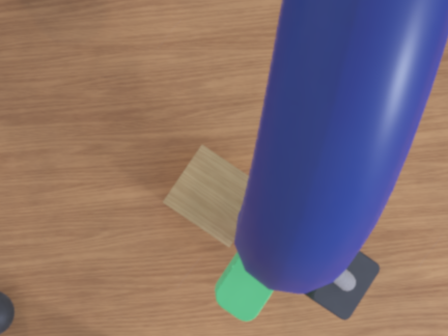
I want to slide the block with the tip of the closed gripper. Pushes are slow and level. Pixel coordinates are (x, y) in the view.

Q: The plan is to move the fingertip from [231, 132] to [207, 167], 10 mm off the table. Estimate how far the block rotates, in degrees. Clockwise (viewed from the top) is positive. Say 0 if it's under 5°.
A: -20
